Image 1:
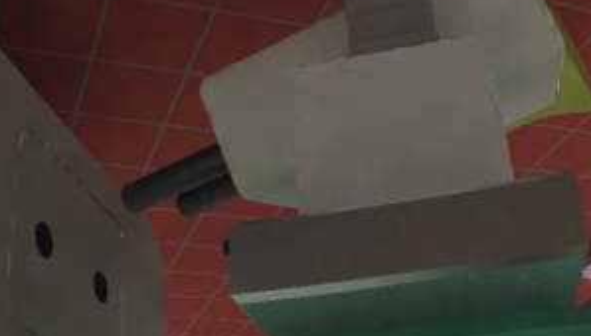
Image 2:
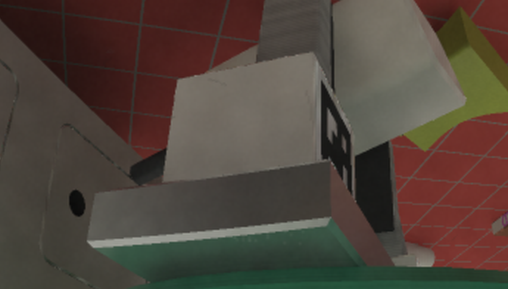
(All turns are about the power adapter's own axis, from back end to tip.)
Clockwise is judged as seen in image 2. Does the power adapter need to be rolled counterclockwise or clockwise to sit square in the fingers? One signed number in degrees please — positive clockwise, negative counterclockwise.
21
